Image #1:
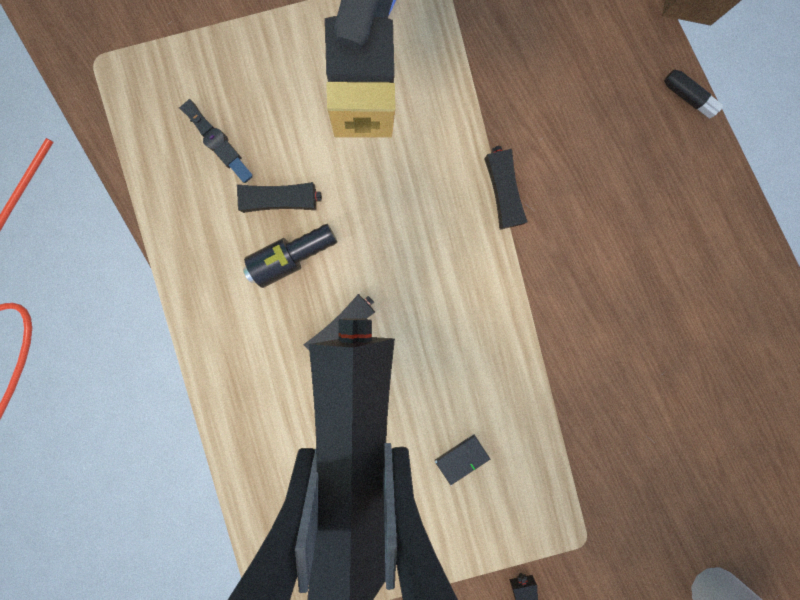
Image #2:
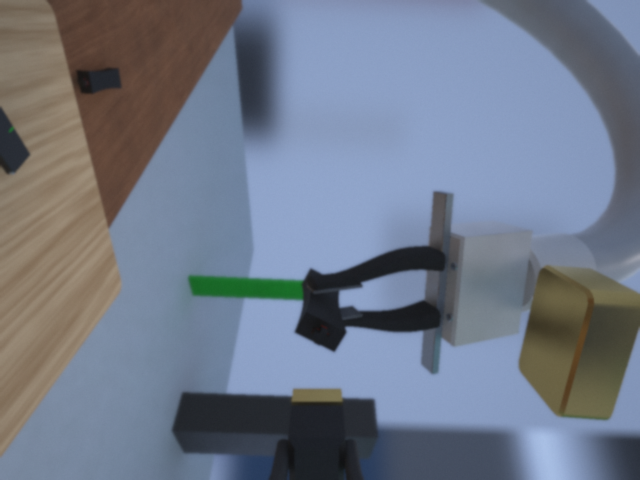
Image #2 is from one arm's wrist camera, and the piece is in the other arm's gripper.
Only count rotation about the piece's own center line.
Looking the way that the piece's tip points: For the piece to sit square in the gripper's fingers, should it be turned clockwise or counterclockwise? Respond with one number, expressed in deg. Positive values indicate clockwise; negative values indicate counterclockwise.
+28
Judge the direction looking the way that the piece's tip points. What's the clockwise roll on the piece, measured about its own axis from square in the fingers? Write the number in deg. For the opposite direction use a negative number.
-28
